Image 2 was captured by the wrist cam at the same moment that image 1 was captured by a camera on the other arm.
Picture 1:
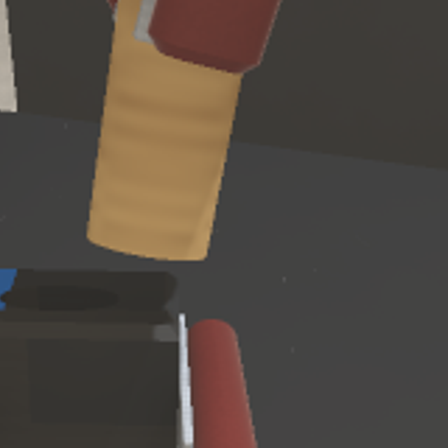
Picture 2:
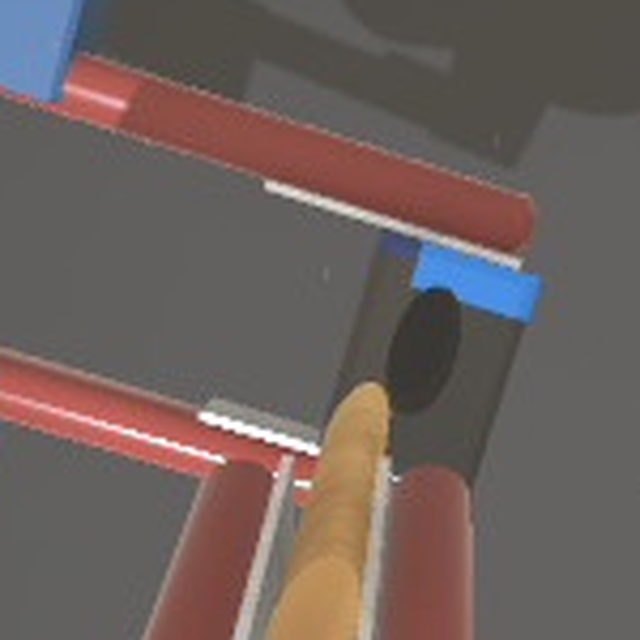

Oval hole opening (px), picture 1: (59, 297)
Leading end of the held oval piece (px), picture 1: (146, 246)
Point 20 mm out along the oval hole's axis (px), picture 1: (56, 171)
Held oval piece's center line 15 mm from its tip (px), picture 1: (163, 143)
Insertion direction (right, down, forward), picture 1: [-0.01, 0.90, 0.43]
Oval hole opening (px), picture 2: (423, 350)
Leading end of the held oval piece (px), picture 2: (353, 442)
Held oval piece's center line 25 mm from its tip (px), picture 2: (338, 508)
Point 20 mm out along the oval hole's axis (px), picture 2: (428, 369)
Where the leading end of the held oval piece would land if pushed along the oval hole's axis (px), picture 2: (355, 428)
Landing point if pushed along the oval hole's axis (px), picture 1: (145, 316)
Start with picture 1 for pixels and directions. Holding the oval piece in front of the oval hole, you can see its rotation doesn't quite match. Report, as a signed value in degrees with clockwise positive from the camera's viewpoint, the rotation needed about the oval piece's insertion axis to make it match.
-3 degrees
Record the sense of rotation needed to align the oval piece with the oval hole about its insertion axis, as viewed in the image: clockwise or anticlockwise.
anticlockwise
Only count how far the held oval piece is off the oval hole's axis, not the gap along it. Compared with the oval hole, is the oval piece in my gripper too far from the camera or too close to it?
It's too close to the camera.
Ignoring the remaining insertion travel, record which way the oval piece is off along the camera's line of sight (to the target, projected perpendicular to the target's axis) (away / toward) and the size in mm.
Toward, 7 mm
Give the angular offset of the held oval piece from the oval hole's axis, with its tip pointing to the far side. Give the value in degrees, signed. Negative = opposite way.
1
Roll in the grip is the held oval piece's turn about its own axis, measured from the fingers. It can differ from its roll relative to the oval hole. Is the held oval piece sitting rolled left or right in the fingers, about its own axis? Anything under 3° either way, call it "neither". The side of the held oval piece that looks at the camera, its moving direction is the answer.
Left
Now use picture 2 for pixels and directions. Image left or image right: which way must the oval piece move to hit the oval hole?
Image right
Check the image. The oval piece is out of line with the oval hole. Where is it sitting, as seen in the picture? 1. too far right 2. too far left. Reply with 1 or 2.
2
